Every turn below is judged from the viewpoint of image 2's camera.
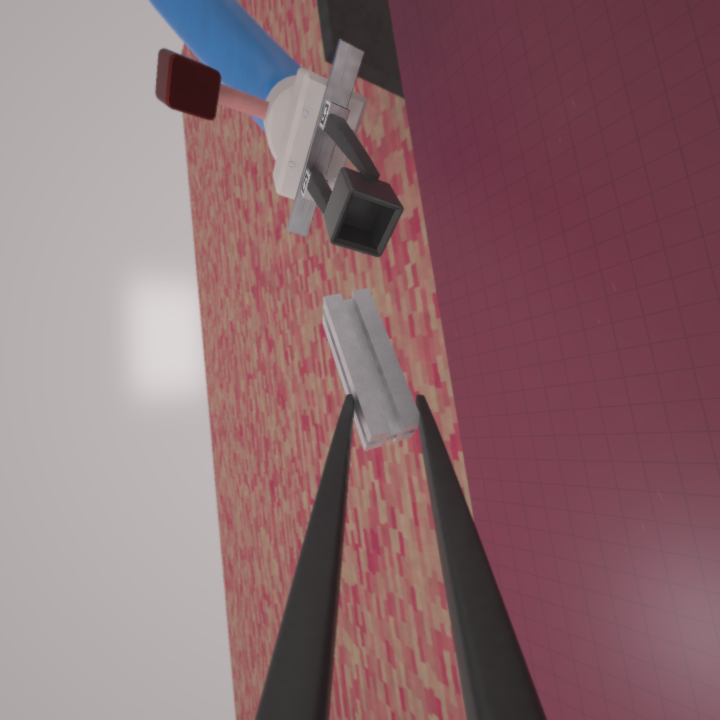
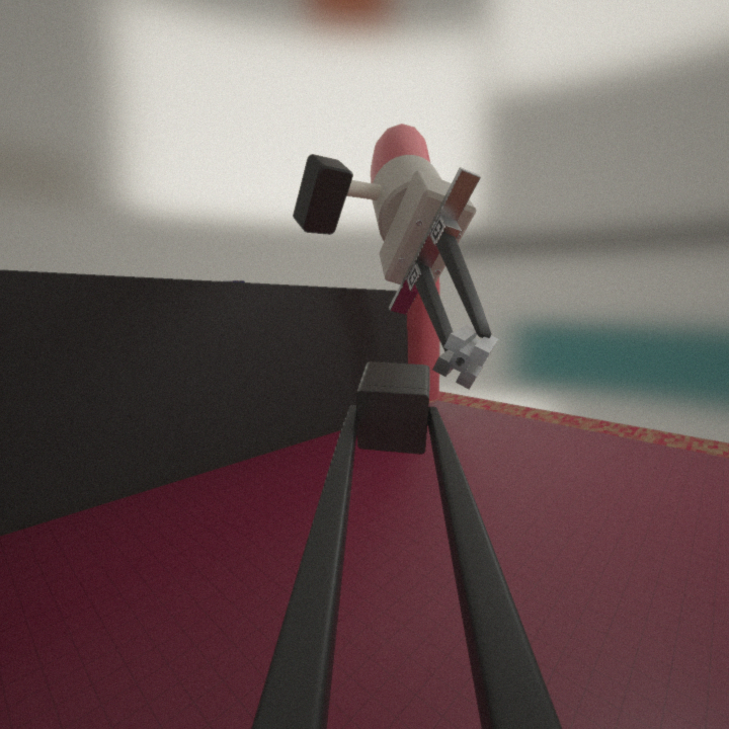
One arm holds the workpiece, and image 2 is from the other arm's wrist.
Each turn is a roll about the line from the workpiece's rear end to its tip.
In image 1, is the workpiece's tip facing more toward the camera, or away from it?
Away
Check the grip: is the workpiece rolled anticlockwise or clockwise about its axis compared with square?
Anticlockwise
